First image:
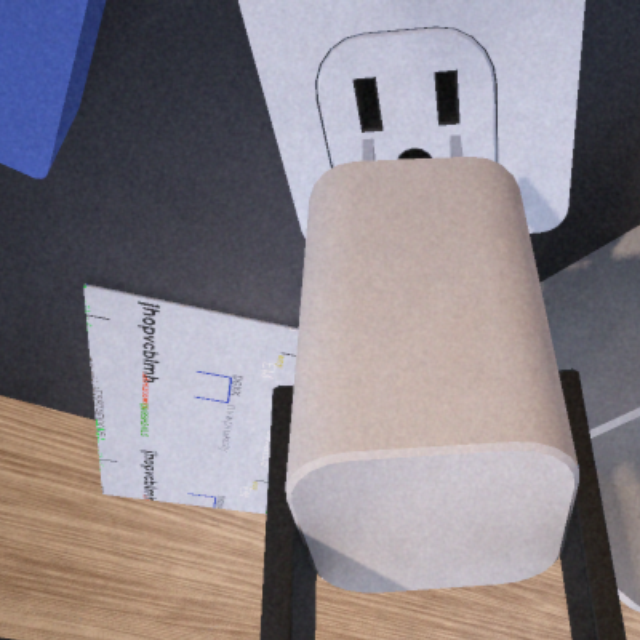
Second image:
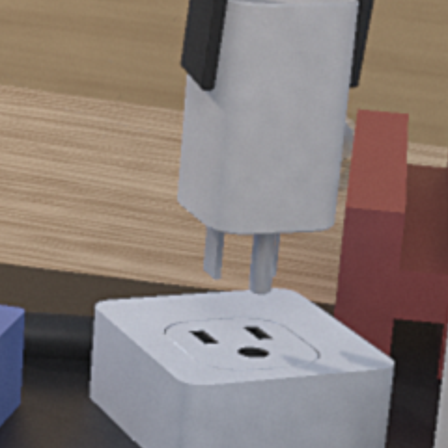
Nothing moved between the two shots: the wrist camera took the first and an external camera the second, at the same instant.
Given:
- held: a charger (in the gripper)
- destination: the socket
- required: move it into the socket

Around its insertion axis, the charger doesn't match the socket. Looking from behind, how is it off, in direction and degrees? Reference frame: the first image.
Clockwise by 2.7°
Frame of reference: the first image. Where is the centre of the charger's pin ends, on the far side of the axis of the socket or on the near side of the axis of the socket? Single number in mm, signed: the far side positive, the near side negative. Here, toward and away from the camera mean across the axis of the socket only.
1.1
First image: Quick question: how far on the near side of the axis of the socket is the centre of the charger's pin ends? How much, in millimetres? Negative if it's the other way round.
-1.1
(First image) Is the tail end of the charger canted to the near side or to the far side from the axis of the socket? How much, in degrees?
Far side, 0.8°
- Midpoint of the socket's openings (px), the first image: (411, 133)
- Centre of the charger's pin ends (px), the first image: (414, 187)
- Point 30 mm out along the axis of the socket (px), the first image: (418, 244)
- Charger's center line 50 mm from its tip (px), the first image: (431, 439)
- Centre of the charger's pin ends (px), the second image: (248, 282)
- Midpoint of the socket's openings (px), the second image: (241, 343)
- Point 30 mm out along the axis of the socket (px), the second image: (253, 207)
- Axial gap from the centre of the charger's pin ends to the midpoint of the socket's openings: 14.0 mm
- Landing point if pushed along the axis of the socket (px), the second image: (243, 344)
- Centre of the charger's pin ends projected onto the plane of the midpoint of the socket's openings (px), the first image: (411, 140)
